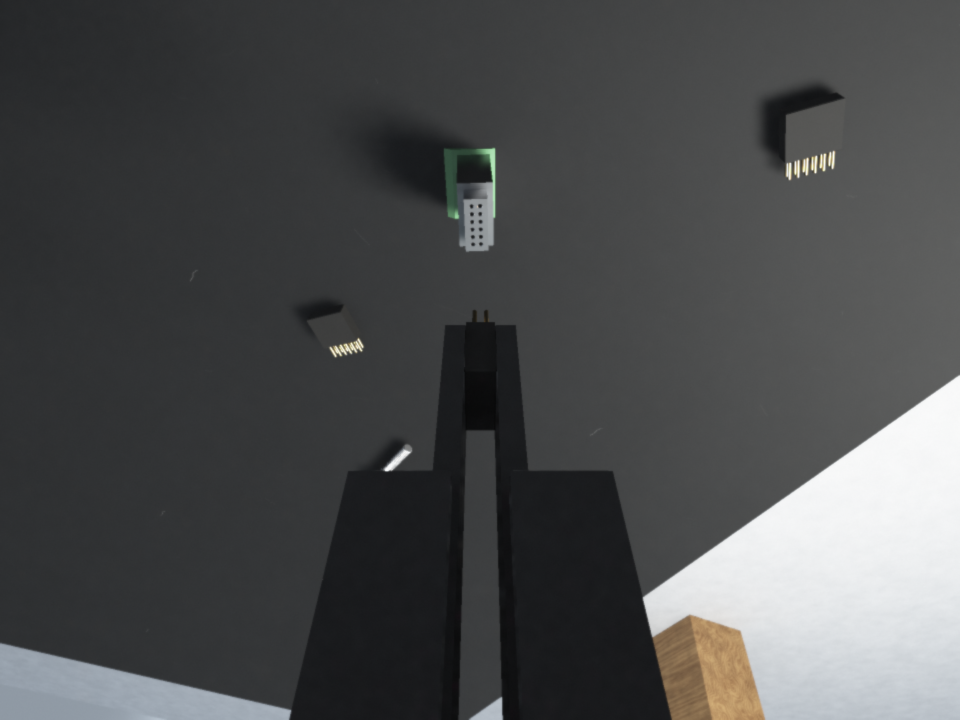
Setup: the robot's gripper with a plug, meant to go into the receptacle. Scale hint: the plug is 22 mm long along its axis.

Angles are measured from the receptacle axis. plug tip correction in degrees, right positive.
-2

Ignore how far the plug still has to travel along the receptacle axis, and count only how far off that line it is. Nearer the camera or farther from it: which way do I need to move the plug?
Farther from it.

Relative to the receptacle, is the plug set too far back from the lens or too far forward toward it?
Too far forward toward the lens, 2.1 mm.
